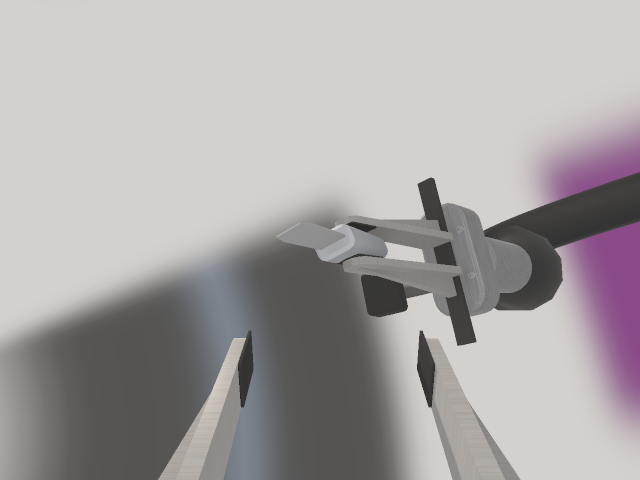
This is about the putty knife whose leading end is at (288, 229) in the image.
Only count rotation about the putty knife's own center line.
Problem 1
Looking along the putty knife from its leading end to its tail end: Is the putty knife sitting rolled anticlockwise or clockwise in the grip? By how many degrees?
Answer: 12° anticlockwise
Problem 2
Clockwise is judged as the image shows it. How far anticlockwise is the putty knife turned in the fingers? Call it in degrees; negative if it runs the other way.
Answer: 12
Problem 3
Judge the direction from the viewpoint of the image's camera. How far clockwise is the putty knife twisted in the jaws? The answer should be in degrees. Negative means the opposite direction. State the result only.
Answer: -12
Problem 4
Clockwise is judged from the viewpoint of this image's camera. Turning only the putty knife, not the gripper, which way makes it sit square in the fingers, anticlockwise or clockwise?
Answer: clockwise
